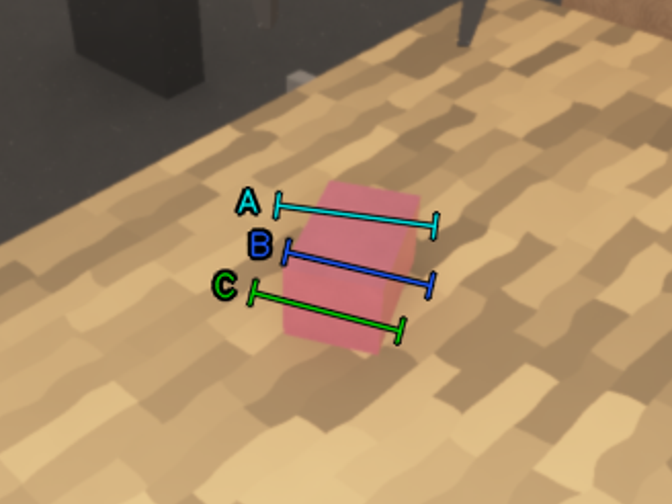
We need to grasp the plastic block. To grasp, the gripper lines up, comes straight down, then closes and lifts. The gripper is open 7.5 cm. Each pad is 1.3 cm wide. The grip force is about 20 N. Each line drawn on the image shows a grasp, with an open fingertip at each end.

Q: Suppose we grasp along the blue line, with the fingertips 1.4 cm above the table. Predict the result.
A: It's held firmly, and lifts cleanly.
